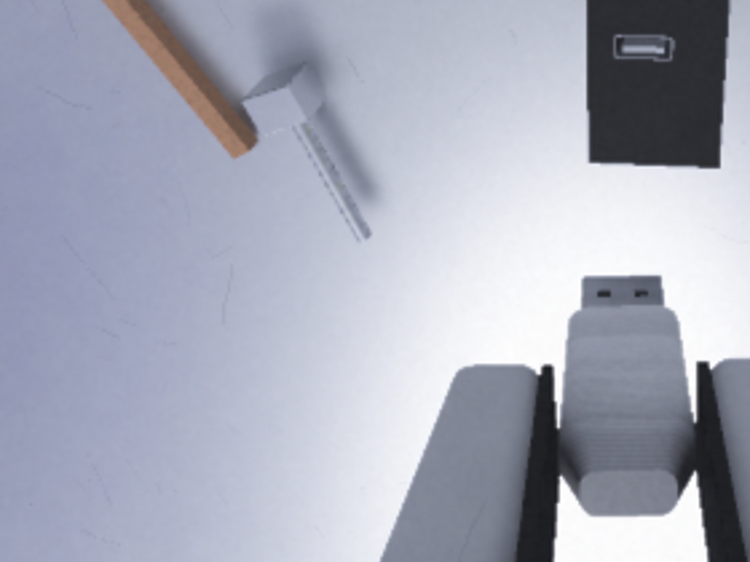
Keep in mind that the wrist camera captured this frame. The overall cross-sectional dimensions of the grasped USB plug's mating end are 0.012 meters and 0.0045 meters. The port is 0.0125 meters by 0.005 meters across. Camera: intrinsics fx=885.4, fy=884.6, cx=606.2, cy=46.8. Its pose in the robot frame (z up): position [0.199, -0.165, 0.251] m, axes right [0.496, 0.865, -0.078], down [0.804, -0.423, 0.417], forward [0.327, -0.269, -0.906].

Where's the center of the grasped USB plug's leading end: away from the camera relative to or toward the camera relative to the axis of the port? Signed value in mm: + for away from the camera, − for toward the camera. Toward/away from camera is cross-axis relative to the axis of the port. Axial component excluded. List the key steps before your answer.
Tip at (622, 288), port at (643, 47)
Gap along the axis ≈ 77.0 mm
Pushed straight in, it lands at (643, 64)
Its miss has a component of 17.1 px away from the camera
Scale that way ≈ 3.97 px/mm
Offset = 17.1 / 3.97 = 4.3 mm
=> 4.3

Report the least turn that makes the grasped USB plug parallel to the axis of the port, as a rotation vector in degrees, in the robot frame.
[9, 8, 0]

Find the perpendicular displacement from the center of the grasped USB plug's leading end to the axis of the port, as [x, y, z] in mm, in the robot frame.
[-3.7, 2.2, 0.0]

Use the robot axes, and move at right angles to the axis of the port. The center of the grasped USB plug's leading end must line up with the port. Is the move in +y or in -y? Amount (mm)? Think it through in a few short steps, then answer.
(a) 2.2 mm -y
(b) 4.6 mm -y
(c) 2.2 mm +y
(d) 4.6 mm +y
Move right ≈ -0.3 mm, along [0.56, 0.83, 0.00]
Move away from the camera ≈ -4.3 mm, along [0.83, -0.56, 0.00]
y: -0.3 × 0.83 + -4.3 × -0.56 = 2.2 mm
=> c

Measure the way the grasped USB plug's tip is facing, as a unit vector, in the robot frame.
[0.13, -0.16, -0.98]

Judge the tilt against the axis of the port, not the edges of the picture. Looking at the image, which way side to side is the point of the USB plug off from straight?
Left

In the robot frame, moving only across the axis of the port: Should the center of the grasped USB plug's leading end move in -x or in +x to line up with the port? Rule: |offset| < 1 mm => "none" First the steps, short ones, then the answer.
Move right ≈ -0.3 mm, along [0.56, 0.83, 0.00]
Move away from the camera ≈ -4.3 mm, along [0.83, -0.56, 0.00]
x: -0.3 × 0.56 + -4.3 × 0.83 = -3.7 mm
=> -x

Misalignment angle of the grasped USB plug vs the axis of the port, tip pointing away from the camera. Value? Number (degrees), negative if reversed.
11

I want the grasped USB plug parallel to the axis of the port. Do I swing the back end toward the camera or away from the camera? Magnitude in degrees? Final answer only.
Away, 11°

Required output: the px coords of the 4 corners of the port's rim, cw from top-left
(616, 36), (671, 38), (671, 58), (616, 56)

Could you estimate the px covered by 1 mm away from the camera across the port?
4.0

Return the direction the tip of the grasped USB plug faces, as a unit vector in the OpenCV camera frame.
[0.00, -0.23, 0.97]

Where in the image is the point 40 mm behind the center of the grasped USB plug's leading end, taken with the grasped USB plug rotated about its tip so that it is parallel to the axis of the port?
(599, 531)
